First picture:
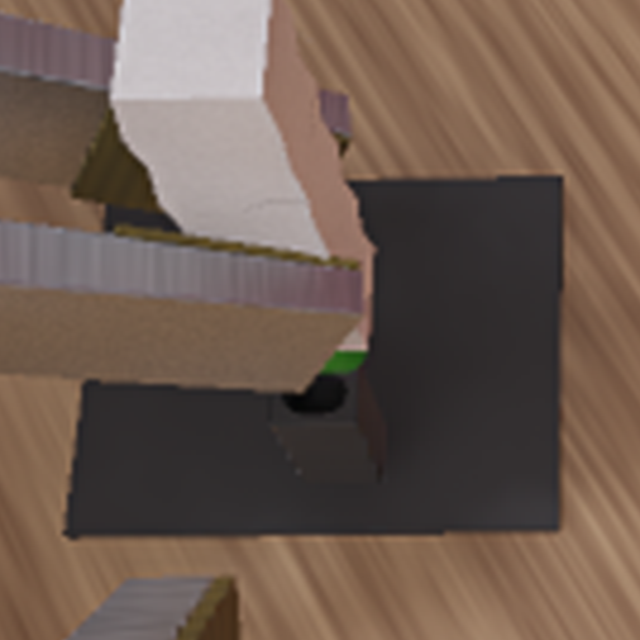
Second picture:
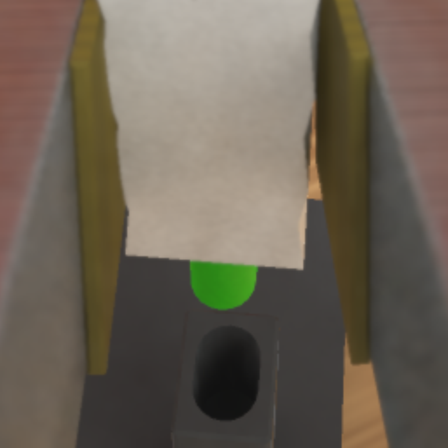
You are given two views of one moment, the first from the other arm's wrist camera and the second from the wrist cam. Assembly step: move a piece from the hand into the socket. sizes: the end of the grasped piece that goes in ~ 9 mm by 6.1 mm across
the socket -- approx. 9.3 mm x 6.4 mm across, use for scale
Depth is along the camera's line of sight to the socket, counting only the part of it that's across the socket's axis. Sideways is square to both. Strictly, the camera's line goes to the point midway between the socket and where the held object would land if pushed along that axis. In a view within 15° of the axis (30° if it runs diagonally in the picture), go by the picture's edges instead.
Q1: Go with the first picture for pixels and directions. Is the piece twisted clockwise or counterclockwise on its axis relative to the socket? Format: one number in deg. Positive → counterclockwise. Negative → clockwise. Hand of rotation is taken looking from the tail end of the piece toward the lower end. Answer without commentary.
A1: 0

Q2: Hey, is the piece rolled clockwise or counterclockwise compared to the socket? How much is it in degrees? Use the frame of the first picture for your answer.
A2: 0 degrees

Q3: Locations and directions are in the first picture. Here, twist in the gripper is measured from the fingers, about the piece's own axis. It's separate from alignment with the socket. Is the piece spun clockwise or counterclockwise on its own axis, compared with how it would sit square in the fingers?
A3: clockwise

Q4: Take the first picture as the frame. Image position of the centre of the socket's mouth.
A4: [314, 392]

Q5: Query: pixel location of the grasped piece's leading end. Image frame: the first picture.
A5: [333, 352]

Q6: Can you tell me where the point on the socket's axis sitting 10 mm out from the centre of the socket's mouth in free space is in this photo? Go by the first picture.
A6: [299, 363]

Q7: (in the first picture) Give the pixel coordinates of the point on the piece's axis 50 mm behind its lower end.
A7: [243, 153]

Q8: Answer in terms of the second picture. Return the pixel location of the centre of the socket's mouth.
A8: [226, 372]

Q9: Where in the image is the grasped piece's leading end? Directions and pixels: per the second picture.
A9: [224, 265]

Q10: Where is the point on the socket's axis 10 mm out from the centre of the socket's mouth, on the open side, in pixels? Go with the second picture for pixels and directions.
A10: [225, 326]

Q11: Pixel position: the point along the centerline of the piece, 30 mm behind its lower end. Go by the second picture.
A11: [221, 80]

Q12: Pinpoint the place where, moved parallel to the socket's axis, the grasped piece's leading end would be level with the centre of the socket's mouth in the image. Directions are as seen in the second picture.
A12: [226, 322]

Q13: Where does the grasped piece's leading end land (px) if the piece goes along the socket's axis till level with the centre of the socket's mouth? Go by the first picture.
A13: [349, 388]
